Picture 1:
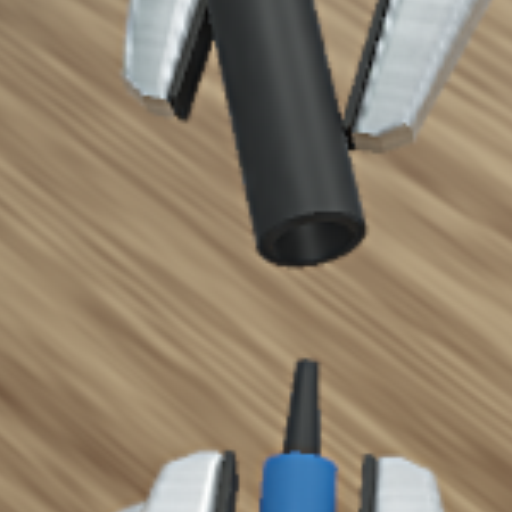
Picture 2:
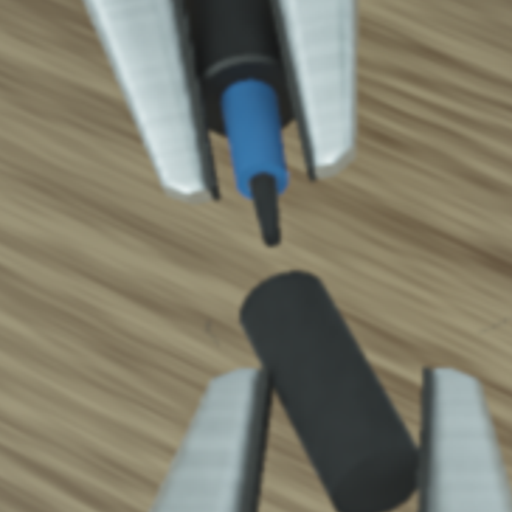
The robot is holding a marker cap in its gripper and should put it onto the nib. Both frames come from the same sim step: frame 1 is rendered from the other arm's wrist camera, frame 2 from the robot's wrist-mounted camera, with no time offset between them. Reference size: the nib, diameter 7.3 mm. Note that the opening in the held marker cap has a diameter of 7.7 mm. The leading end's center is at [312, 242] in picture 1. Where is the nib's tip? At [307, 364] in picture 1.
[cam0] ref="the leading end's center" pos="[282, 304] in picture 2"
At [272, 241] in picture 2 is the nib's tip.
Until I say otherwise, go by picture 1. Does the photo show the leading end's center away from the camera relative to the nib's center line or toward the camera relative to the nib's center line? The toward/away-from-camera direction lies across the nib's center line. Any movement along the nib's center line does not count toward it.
toward
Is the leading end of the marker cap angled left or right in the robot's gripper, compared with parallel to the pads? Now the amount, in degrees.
26.1 degrees right
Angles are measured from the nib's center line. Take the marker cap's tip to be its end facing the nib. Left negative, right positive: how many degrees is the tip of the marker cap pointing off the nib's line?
14.3°
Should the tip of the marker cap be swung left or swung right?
It should be swung left.
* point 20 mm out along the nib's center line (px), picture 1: [319, 176]
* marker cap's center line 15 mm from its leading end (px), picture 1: [283, 106]
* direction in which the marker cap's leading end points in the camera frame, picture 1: [0.23, 0.90, -0.36]
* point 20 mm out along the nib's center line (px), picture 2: [293, 371]
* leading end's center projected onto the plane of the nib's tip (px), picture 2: [269, 230]
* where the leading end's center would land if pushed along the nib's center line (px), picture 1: [305, 355]
